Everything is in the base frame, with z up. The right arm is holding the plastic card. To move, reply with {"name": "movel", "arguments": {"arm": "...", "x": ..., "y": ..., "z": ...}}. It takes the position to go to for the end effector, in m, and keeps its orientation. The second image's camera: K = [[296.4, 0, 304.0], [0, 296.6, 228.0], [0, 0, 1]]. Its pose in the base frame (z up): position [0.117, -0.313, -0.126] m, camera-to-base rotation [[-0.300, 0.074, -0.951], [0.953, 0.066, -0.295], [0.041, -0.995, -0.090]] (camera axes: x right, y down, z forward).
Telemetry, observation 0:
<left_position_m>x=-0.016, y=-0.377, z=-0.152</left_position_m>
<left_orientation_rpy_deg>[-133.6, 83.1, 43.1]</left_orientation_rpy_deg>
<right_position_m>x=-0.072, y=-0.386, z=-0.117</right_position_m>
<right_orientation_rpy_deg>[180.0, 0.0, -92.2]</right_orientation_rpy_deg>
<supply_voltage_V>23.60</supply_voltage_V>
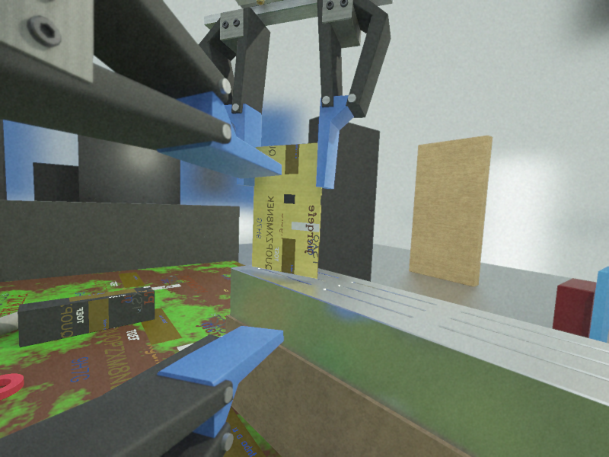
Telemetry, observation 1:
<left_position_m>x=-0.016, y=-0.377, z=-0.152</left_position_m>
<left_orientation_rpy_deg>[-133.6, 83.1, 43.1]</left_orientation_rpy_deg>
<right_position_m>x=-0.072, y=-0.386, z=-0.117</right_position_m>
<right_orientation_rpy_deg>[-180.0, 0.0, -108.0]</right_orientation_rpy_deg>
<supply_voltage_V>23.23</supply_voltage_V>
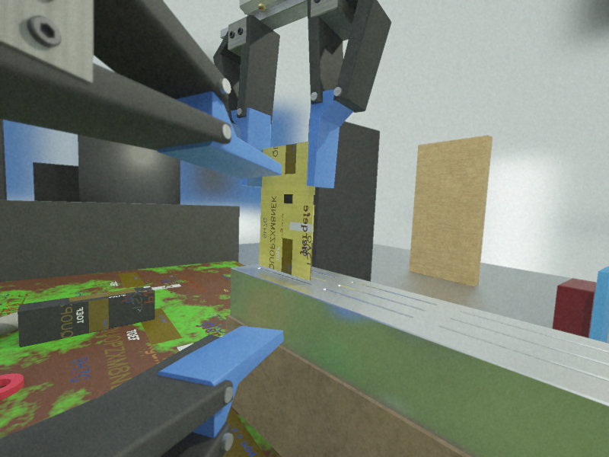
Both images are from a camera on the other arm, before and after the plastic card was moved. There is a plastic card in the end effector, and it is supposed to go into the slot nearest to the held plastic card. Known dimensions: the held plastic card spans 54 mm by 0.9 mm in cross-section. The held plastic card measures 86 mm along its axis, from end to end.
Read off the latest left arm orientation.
[-133.6, 83.1, 43.1]
